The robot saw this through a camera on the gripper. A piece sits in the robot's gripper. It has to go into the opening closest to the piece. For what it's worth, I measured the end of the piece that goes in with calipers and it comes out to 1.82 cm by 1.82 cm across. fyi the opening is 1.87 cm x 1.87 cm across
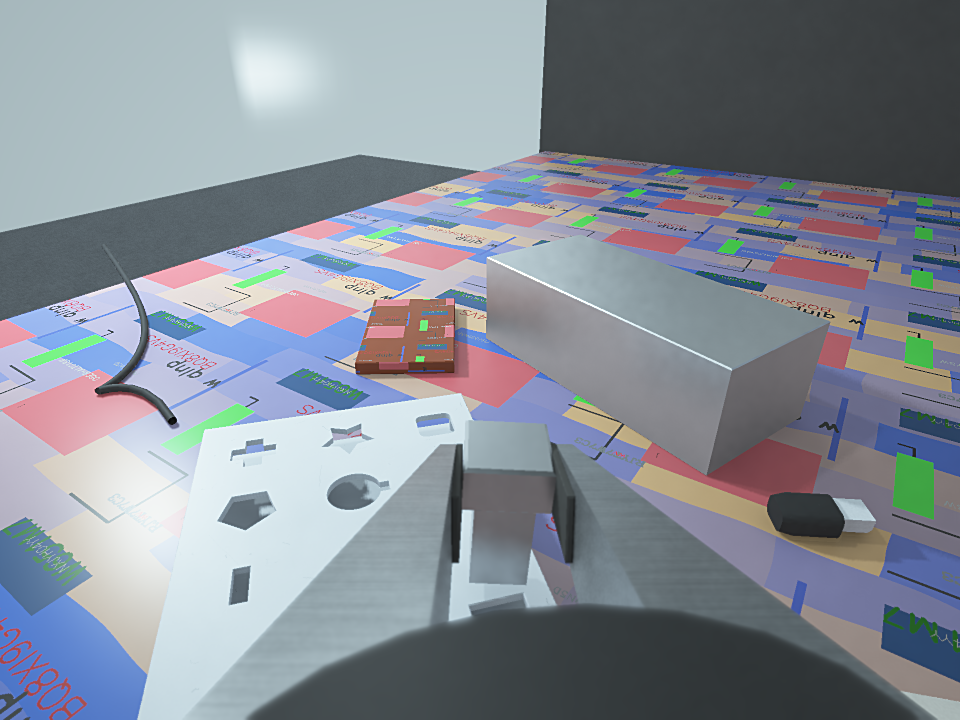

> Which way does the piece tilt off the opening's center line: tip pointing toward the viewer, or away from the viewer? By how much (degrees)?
2 degrees toward

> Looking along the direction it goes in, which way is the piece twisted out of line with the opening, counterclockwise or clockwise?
It's twisted 15° clockwise out of line.

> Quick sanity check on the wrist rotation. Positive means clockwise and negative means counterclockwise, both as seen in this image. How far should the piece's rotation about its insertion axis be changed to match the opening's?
-15°

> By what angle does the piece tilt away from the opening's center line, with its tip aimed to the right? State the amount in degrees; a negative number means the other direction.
-3

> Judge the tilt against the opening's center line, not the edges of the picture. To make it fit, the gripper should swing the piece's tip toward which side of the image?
Right

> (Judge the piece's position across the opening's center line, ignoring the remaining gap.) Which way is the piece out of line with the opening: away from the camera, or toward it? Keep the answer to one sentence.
It is out of line away from the camera.

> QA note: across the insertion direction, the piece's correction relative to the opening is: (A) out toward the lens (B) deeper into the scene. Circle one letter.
A

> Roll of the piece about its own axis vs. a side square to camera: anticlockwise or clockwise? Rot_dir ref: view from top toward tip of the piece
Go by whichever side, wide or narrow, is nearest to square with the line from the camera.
Anticlockwise

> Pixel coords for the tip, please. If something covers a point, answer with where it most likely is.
(496, 564)

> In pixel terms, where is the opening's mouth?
(504, 622)

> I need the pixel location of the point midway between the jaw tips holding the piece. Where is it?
(505, 470)

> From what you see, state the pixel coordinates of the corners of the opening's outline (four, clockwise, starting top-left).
(469, 605), (523, 593), (542, 641), (484, 656)

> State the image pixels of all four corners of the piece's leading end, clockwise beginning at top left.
(472, 545), (519, 547), (522, 584), (472, 582)

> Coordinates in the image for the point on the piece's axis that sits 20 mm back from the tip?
(501, 518)

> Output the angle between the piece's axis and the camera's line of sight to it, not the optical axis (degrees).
44

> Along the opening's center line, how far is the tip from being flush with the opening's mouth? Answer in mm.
12 mm

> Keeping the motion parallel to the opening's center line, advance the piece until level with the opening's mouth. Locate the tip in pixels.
(496, 589)
